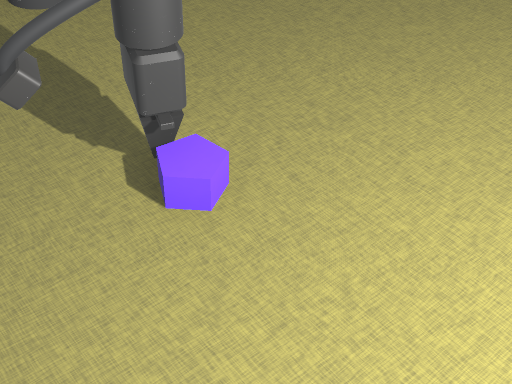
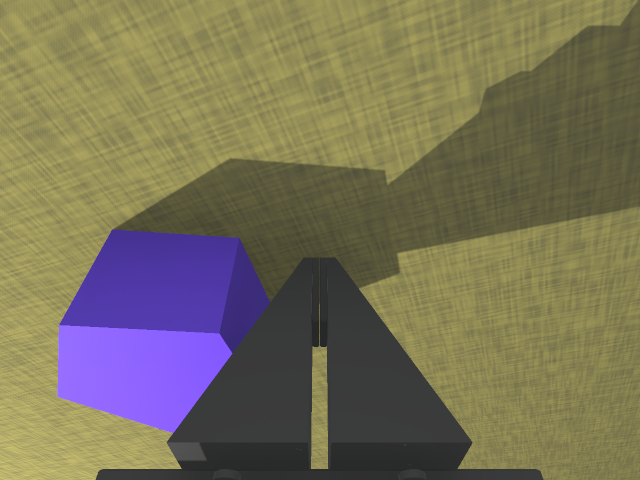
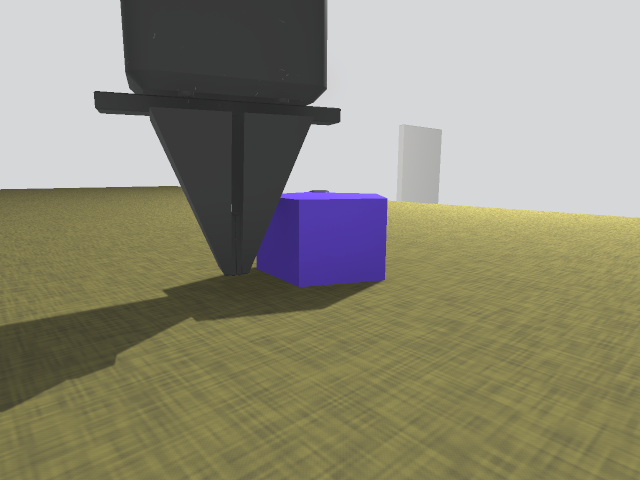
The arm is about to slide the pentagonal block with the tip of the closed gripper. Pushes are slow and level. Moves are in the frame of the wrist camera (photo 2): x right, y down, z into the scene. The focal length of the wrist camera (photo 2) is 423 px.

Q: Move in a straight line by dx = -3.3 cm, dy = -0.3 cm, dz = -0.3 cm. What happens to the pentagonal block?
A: It slides, and turns counterclockwise by about 20° (seen from above).
